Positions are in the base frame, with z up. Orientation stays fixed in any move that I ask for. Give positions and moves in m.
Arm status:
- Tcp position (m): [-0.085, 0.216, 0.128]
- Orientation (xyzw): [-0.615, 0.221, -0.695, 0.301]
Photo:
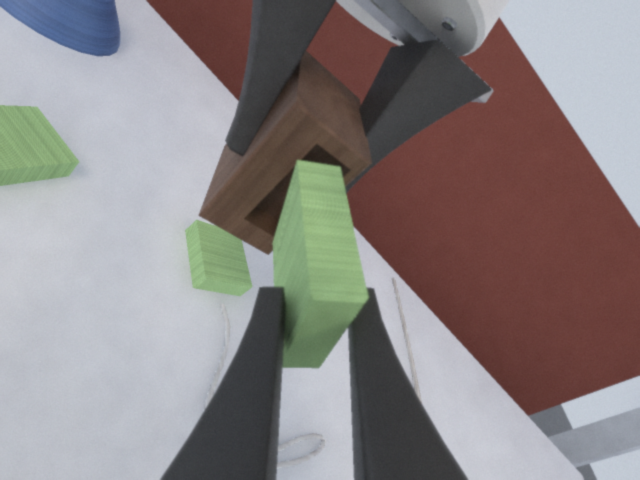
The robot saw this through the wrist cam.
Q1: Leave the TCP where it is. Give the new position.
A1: [-0.085, 0.216, 0.128]

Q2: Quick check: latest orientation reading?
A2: [-0.615, 0.221, -0.695, 0.301]
